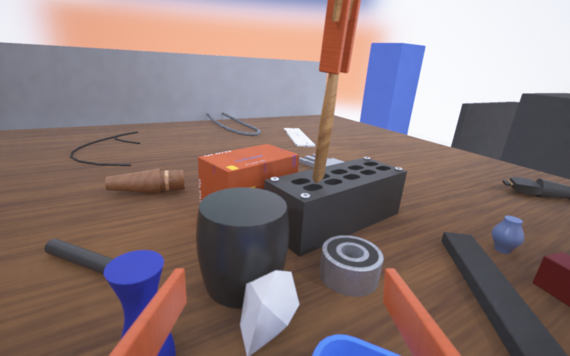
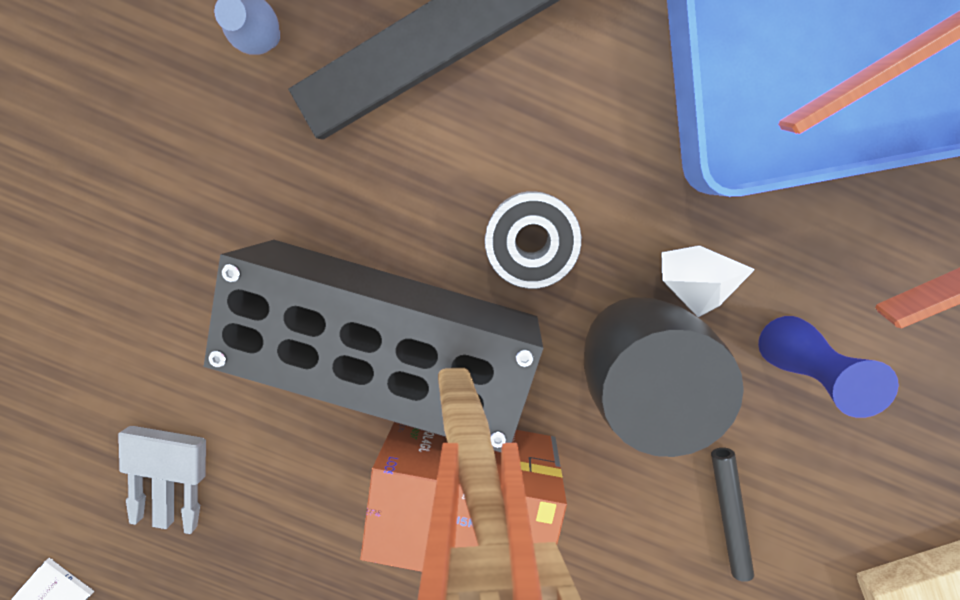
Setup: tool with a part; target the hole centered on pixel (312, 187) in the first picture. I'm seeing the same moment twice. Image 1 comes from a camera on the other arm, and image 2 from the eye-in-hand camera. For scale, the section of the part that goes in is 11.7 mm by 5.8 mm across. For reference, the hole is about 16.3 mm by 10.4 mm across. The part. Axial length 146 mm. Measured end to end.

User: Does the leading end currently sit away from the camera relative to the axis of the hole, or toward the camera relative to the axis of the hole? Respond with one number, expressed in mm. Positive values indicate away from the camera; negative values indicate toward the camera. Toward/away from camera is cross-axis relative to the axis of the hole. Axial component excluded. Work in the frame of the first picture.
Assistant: 6.2
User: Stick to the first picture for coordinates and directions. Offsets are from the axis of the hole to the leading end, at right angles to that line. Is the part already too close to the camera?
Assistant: No
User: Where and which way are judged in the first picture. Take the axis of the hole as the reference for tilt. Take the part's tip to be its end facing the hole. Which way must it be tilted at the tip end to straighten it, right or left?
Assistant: right
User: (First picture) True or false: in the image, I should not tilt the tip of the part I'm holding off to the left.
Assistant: True
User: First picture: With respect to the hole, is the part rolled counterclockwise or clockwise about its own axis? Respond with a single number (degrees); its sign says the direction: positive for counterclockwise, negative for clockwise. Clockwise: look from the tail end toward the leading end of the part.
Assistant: 15
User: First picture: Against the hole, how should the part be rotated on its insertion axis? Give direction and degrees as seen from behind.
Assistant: Clockwise 15°
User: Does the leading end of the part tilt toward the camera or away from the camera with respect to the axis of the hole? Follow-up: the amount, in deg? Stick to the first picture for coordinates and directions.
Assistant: away, 12 degrees
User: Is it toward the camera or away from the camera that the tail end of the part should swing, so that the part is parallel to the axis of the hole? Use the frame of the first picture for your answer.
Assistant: away
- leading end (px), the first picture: (317, 180)
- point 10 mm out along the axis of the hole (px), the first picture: (314, 174)
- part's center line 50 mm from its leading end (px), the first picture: (327, 118)
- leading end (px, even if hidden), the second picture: (453, 373)
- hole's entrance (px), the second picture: (472, 369)
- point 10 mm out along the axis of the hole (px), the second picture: (470, 380)
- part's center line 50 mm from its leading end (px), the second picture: (465, 421)
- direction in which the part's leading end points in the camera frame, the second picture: [-0.12, -0.11, 0.99]
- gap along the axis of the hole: 3.1 mm
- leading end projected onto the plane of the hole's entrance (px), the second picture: (454, 370)
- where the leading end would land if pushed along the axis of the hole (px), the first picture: (317, 184)
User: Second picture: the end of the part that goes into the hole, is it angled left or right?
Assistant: left
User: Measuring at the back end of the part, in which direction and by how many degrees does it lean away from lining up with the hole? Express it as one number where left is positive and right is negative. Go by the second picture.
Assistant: -8°
